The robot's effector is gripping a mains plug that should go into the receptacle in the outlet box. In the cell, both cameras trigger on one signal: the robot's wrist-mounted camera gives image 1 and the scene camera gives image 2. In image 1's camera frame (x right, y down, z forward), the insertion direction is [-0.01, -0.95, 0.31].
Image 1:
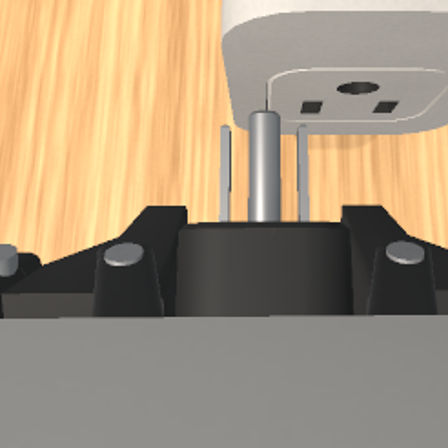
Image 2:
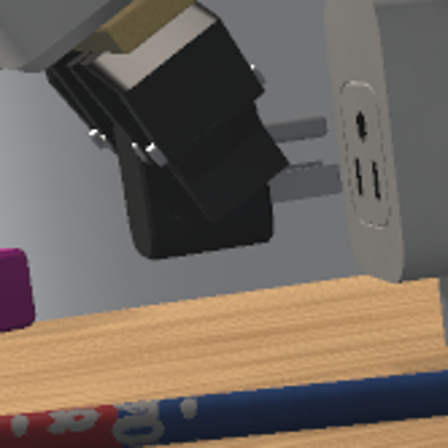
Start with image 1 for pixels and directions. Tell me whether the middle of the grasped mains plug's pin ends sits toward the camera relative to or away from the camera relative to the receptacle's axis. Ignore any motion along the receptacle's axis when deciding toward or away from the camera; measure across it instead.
Toward
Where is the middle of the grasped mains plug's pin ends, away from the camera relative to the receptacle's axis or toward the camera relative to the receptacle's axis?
Toward
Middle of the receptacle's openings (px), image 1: [352, 98]
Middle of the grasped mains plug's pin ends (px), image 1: [264, 121]
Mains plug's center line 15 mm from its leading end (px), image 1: [264, 217]
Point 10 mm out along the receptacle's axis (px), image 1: [355, 159]
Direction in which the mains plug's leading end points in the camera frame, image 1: [-0.01, -0.96, 0.29]
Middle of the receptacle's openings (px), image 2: [364, 154]
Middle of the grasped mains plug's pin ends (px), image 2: [328, 152]
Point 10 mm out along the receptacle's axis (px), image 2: [319, 160]
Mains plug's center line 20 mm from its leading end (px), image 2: [238, 165]
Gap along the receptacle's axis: 3.8 mm
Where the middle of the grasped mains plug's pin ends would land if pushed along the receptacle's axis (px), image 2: [345, 150]
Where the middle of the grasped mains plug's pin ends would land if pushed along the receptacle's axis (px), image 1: [264, 98]
